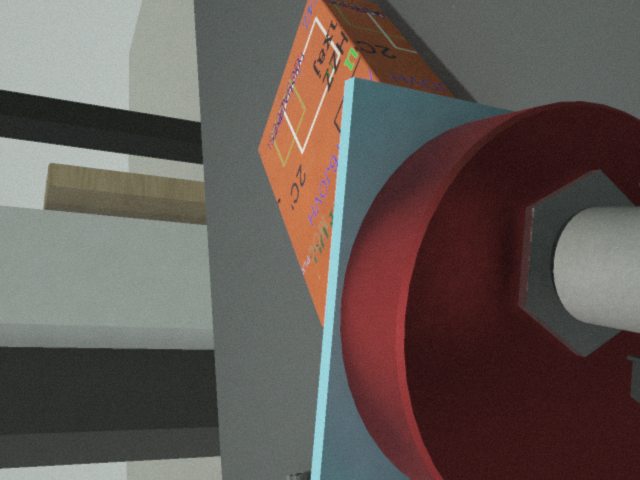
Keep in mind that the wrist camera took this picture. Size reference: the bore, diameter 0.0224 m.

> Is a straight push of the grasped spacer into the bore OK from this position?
No. Shift the grasped spacer 7 mm to the far side. Then push it straight in.
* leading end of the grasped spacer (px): (596, 265)
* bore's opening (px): (592, 263)
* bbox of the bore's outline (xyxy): [550, 207, 632, 318]
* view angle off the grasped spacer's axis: 49 degrees
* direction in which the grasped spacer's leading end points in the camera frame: [-0.44, -0.04, 0.90]
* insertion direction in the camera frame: [-0.42, -0.02, 0.91]
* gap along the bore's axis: 7 mm
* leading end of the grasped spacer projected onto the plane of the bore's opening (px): (567, 263)
